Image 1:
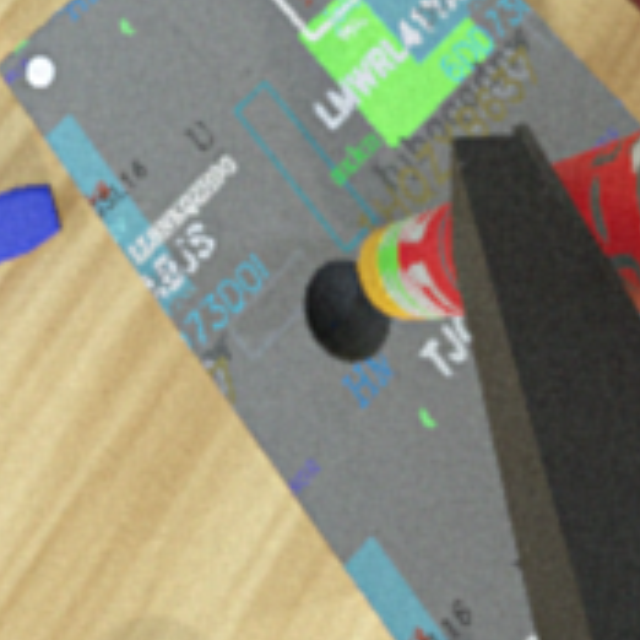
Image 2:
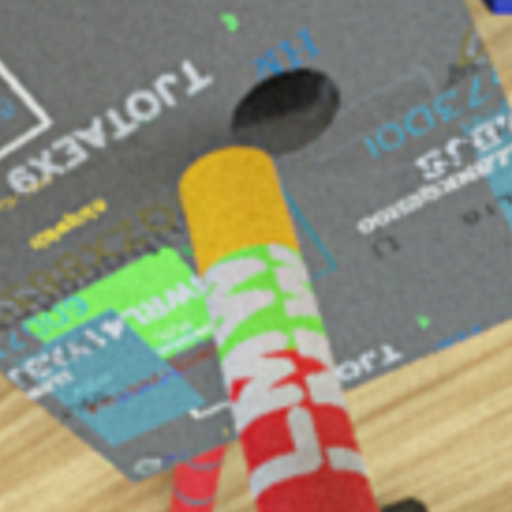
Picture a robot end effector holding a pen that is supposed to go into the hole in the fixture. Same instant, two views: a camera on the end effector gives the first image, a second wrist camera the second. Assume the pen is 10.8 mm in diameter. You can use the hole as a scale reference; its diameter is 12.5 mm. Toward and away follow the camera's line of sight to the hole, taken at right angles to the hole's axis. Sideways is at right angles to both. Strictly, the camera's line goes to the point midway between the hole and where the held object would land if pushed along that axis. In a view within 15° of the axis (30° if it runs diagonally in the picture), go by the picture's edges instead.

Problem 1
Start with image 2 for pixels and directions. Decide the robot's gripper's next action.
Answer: Swing the pen's back end 5 degrees right and 8 degrees towards the camera, pivoting on its leading end. Move the pen 9 mm right and 1 mm towards the camera. Then push it straight in.
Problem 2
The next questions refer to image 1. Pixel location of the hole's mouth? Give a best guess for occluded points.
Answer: (347, 310)
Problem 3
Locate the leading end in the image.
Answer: (396, 271)
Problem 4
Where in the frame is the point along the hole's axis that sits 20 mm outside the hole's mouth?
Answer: (377, 339)
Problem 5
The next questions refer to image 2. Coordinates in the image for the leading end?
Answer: (224, 172)
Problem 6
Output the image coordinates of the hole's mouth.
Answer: (285, 114)
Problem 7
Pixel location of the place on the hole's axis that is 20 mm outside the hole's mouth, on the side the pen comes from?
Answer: (339, 232)
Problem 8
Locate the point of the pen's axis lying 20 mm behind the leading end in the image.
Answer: (263, 315)
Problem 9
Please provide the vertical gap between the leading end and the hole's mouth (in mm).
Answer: 4
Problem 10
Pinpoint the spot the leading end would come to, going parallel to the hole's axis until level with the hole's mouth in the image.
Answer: (216, 151)
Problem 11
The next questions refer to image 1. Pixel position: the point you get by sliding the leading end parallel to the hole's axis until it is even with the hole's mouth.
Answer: (389, 267)
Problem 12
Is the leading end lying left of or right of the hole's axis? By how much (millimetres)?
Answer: 7 mm right
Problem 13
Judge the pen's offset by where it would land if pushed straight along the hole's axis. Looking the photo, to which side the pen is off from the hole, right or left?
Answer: Right
